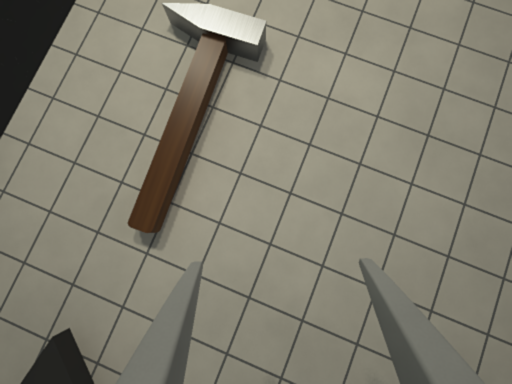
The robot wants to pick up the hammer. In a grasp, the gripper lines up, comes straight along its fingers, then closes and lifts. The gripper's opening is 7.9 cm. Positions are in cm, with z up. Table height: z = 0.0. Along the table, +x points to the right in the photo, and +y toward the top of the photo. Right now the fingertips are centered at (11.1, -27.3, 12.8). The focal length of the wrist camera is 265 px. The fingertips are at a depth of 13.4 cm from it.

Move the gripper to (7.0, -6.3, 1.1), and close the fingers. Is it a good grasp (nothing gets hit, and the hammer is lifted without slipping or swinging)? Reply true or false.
true

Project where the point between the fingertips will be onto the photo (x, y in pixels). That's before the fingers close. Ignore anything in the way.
(230, 41)

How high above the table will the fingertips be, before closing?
1.1 cm

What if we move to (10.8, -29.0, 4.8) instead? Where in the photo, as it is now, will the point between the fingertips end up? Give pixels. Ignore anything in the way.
(269, 270)

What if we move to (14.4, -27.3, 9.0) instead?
(326, 254)

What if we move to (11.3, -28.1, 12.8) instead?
(284, 277)

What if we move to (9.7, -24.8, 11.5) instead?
(252, 212)

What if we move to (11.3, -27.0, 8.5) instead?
(278, 248)

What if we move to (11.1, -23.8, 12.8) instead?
(279, 194)

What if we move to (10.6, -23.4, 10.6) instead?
(268, 191)

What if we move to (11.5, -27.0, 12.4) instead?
(286, 254)
